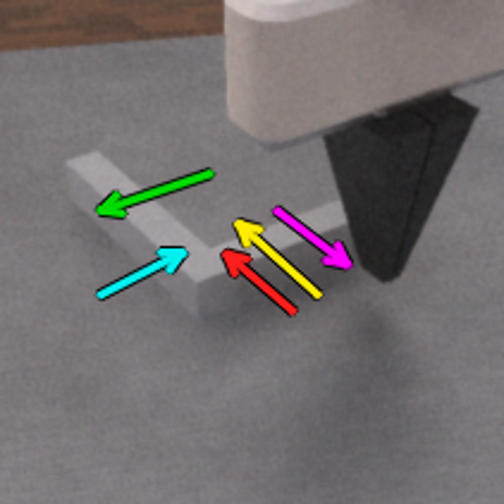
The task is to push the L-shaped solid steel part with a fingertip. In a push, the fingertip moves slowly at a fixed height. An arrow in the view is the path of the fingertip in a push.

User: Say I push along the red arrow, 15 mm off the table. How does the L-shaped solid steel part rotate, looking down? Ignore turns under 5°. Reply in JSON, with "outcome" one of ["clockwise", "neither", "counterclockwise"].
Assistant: {"outcome": "neither"}
